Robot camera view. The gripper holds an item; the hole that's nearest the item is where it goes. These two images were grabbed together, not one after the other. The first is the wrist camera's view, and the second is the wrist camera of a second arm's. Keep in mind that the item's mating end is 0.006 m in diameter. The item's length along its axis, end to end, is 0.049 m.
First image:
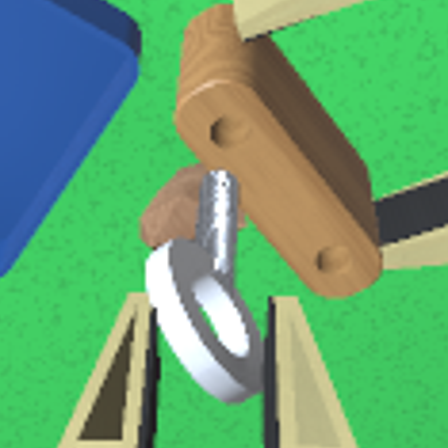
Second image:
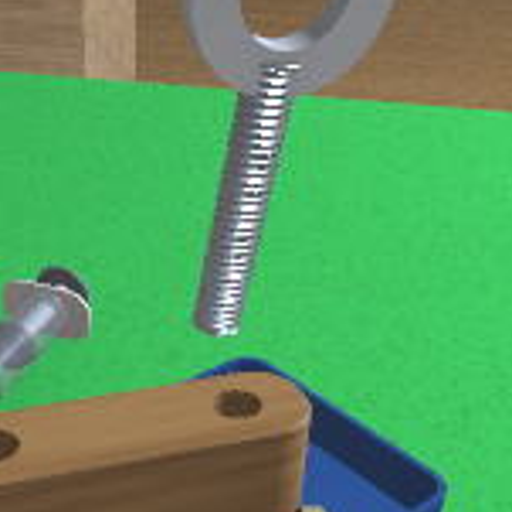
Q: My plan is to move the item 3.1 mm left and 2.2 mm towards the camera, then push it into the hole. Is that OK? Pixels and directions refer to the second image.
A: Not yet. That move goes the wrong way. Swing the item's tail end 9° left, pivoting on its tip. Move the item 3.1 mm right and 2.2 mm towards the camera. Then push it straight in.
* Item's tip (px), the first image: [220, 186]
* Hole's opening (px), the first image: [230, 132]
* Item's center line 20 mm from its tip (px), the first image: [214, 248]
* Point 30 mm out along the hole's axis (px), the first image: [227, 246]
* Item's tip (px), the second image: [215, 324]
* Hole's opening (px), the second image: [236, 404]
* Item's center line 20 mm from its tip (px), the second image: [249, 166]
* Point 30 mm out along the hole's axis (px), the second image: [251, 168]
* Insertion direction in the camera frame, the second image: [0.02, 0.79, 0.61]
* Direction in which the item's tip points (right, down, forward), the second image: [-0.12, 0.76, 0.64]
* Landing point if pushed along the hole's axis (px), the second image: [212, 393]
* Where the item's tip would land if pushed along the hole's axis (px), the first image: [221, 151]
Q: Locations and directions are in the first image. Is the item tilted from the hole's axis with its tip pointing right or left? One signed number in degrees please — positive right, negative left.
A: 1
